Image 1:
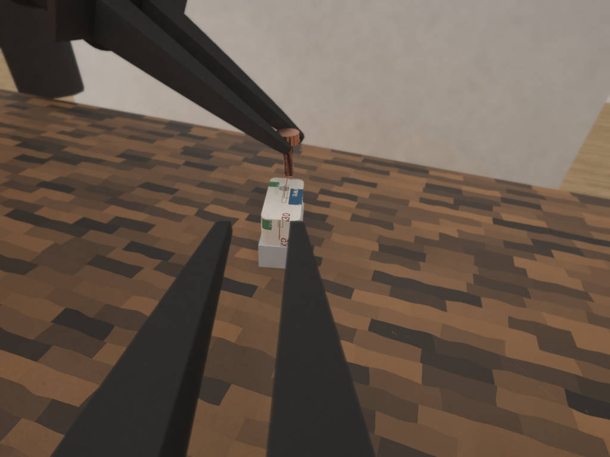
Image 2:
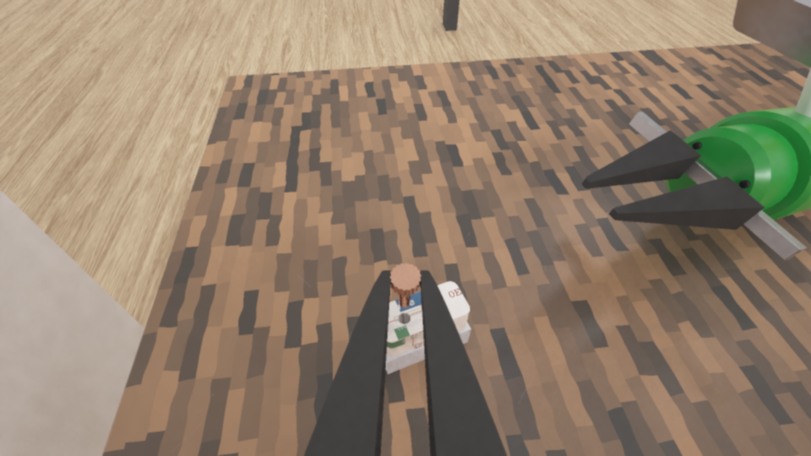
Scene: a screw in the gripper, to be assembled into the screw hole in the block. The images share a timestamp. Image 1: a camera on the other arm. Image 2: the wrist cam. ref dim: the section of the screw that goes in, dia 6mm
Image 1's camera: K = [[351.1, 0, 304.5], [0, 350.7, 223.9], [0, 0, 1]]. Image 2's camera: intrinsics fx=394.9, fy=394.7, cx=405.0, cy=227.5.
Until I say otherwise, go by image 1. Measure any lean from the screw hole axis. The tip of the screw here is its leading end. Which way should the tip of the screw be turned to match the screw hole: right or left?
Left

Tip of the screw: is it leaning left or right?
Right.

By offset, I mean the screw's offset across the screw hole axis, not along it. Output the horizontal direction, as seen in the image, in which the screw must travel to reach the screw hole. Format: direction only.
left

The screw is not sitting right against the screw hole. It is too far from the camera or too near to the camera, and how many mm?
Too near to the camera, by 1.4 mm.
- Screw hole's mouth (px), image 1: (284, 188)
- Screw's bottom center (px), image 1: (289, 175)
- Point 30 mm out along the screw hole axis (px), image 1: (285, 143)
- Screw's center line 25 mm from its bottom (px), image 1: (287, 135)
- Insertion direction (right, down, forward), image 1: [-0.06, 0.81, 0.58]
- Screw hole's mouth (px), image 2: (404, 318)
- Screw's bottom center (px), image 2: (404, 302)
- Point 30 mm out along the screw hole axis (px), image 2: (404, 286)
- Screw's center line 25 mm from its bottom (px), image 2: (405, 278)
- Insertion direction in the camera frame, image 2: [0.00, 0.67, 0.75]
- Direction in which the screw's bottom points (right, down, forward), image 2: [-0.02, 0.60, 0.80]
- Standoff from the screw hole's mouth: 0.0103 m
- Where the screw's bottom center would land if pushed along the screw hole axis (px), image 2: (404, 313)
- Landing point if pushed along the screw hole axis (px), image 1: (288, 189)
